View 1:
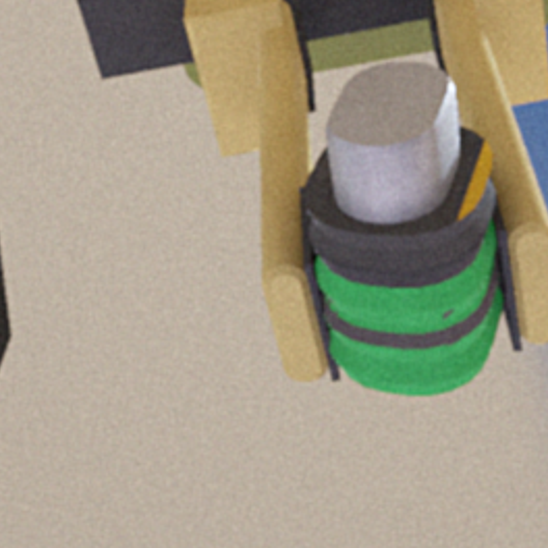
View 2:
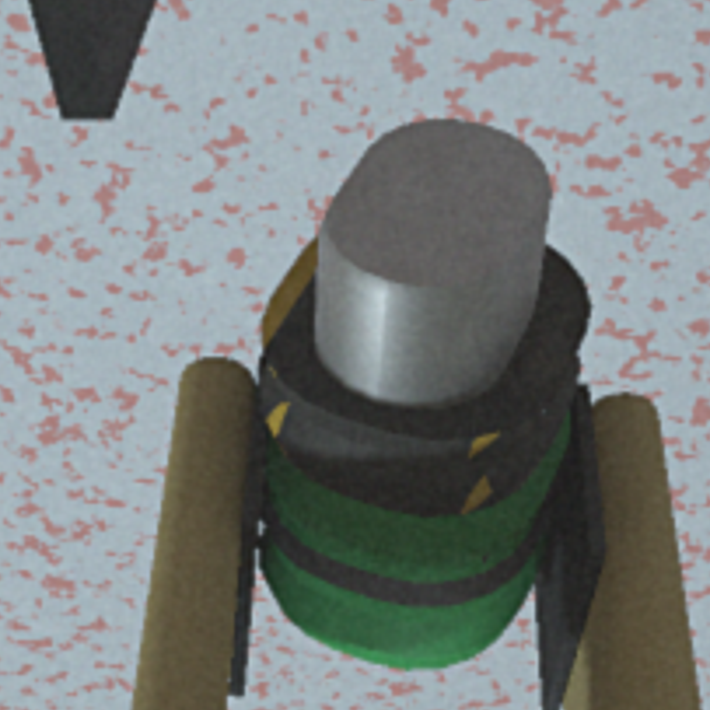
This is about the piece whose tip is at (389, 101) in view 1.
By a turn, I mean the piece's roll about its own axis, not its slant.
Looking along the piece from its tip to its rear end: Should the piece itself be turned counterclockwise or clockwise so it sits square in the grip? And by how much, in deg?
counterclockwise, 20°
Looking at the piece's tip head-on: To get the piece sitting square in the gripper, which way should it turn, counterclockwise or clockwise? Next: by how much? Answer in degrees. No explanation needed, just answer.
counterclockwise, 20°
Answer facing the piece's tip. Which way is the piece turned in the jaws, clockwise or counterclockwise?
clockwise
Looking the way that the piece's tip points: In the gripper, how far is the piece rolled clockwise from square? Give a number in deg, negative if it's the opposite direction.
-20
